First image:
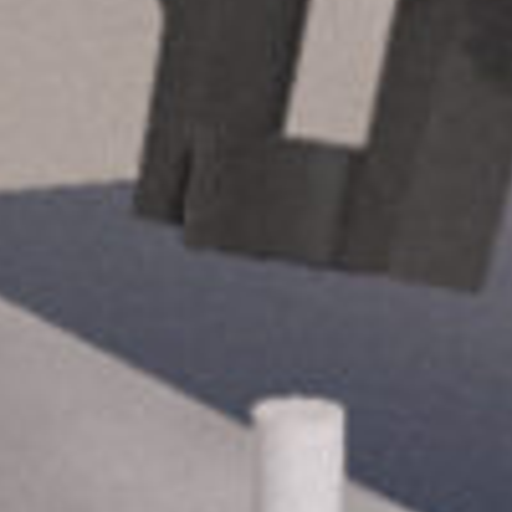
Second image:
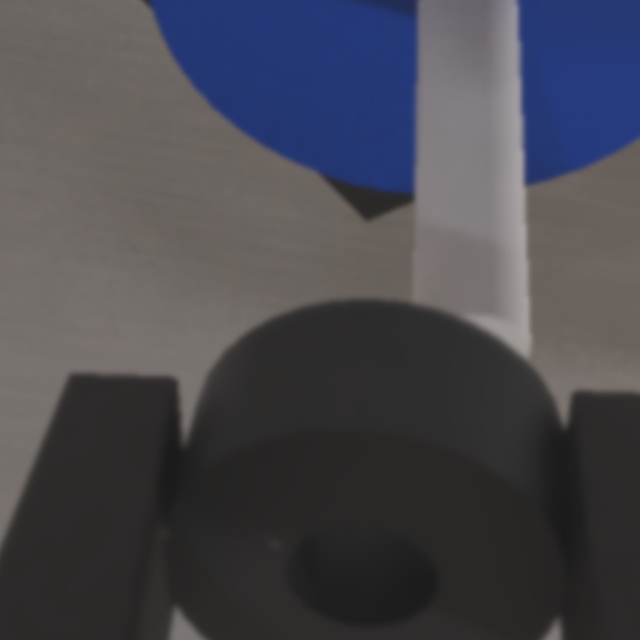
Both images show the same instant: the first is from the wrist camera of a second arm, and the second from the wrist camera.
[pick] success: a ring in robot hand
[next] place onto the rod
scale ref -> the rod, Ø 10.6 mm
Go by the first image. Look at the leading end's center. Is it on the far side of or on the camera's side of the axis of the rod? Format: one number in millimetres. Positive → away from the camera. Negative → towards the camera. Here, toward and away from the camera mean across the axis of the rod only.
11
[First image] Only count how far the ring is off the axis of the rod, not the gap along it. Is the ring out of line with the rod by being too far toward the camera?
No
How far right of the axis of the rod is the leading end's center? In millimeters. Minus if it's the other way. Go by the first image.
0
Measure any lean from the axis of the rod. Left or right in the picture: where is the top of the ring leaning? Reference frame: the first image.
Right
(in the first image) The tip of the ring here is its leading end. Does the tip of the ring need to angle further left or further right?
Further right
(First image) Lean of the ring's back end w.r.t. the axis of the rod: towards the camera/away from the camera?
Away
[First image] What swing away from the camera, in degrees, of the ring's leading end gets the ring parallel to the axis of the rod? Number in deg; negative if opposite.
13
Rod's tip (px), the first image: [297, 410]
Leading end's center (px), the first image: [301, 266]
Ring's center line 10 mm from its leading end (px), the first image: [313, 183]
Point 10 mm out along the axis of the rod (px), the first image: [299, 326]
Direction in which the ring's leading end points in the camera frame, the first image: [-0.15, 0.99, -0.01]
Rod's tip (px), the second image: [471, 350]
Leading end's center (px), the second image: [379, 442]
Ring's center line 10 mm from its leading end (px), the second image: [367, 535]
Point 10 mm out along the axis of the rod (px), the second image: [472, 445]
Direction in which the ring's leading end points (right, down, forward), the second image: [0.07, -0.66, 0.75]
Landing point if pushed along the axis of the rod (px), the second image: [384, 295]
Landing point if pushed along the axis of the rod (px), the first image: [299, 385]
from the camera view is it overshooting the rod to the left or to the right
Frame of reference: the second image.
to the left
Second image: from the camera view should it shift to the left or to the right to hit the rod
to the right
